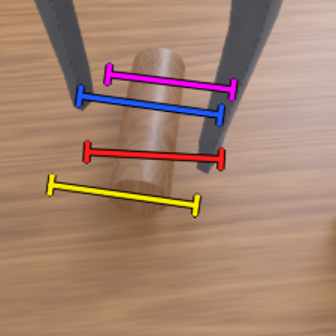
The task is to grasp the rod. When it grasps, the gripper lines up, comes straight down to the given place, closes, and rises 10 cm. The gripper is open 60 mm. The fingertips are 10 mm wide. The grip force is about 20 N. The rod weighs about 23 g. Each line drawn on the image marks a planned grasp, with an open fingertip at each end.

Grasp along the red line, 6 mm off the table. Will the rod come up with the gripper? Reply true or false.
true
